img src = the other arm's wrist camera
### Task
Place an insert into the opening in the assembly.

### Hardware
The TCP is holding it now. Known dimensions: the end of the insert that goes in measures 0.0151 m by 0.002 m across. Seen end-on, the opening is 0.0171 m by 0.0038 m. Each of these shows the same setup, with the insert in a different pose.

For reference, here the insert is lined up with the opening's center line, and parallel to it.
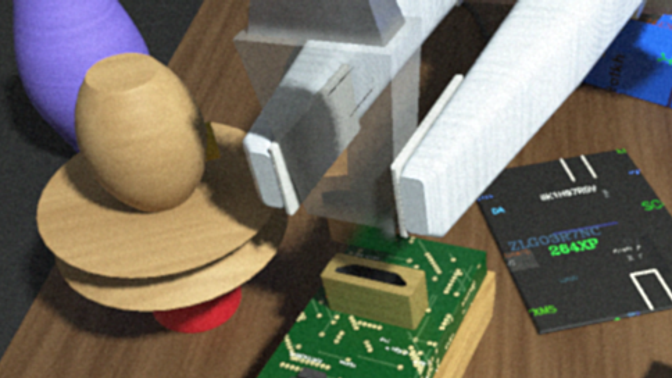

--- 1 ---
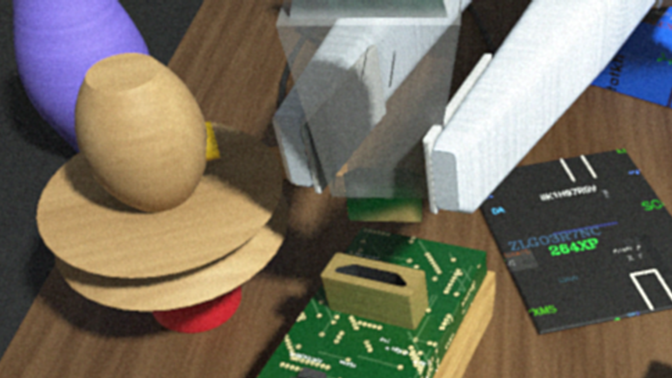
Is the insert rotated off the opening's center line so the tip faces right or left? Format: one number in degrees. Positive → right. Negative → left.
-3.6

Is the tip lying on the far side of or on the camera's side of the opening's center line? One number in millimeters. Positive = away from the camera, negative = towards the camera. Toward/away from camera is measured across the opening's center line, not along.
4
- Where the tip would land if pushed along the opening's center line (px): (392, 257)
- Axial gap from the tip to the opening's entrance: 11 mm

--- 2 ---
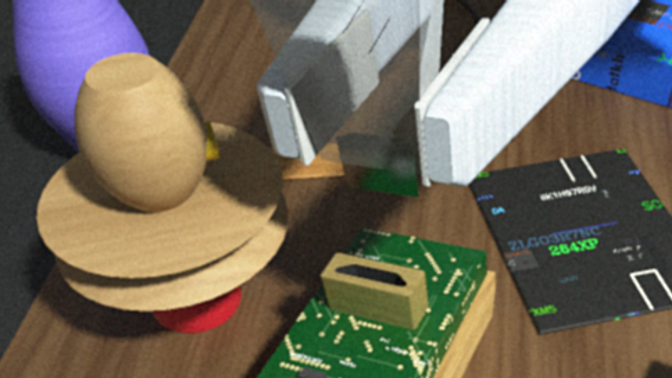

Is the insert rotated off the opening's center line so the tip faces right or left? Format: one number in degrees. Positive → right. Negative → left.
1.5

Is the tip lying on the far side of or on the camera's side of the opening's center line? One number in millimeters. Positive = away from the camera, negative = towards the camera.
2
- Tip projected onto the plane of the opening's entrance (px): (396, 263)
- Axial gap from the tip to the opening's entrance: 19 mm

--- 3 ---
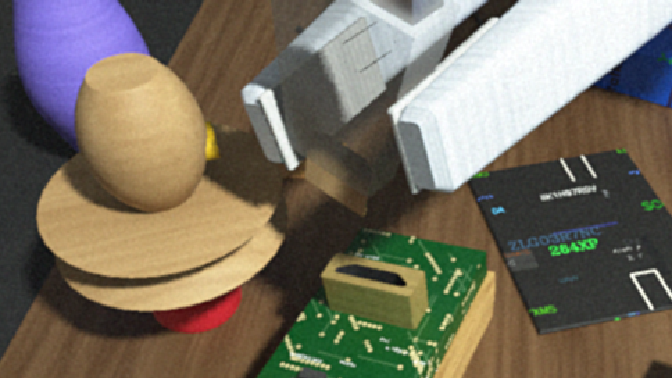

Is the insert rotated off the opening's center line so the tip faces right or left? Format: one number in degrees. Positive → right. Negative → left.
-13.8

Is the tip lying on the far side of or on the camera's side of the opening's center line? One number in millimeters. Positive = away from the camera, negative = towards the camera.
5
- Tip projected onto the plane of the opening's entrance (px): (351, 262)
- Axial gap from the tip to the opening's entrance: 17 mm

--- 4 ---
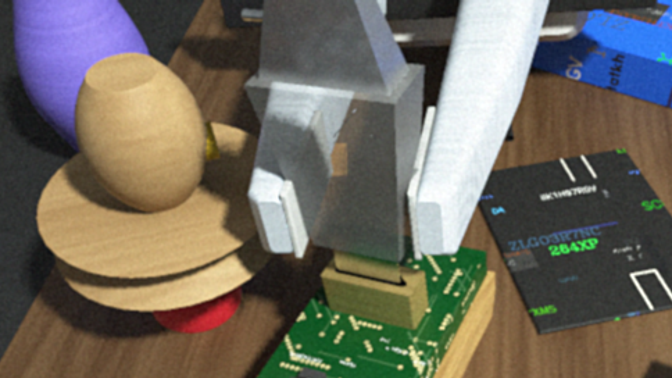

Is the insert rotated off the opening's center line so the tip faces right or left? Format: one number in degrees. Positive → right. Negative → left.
0.0

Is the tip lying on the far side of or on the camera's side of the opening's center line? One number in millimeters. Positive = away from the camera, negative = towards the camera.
0
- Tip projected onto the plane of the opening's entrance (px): (370, 273)
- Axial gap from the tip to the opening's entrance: 0 mm

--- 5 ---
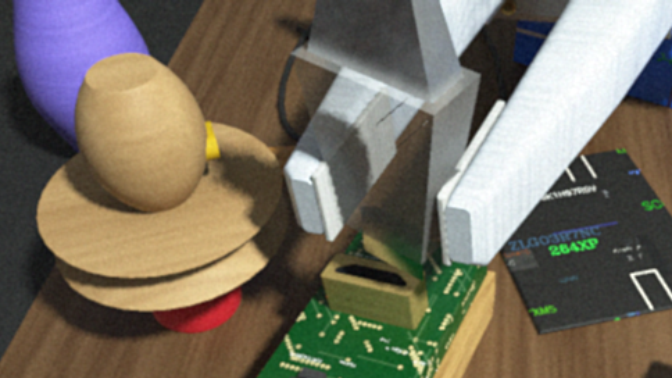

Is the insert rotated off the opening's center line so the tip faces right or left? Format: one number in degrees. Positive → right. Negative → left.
-3.4

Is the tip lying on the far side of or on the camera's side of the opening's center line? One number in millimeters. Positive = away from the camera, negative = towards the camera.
-4
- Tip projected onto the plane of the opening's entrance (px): (399, 281)
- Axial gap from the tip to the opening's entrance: 5 mm

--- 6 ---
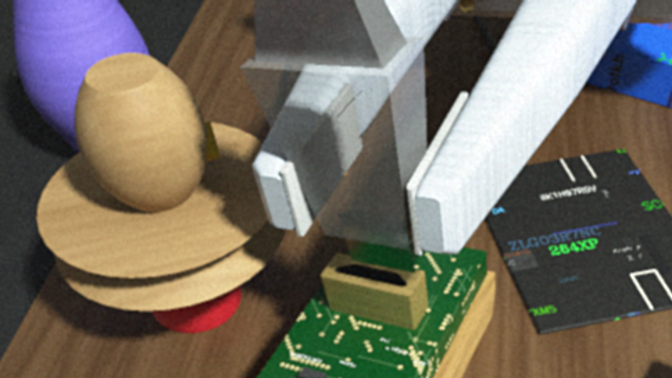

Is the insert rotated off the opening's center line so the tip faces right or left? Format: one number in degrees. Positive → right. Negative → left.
4.2

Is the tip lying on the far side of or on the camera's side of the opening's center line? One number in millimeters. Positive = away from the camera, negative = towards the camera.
-3
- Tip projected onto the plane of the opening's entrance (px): (388, 282)
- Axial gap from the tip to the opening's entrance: 5 mm

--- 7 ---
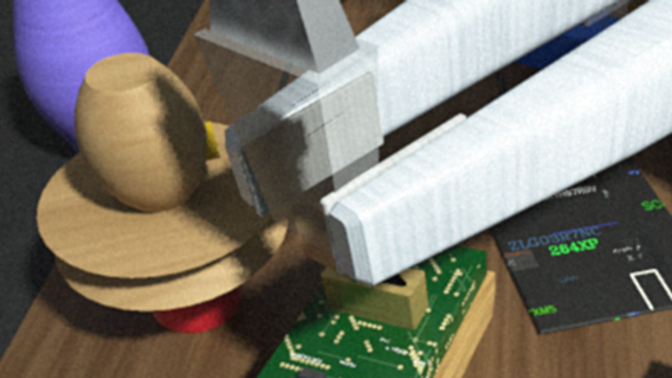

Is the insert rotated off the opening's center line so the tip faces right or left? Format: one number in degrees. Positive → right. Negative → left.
-0.5

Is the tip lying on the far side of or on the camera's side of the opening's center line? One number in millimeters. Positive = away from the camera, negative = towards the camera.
-9
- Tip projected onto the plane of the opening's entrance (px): (343, 309)
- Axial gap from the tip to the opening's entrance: 12 mm
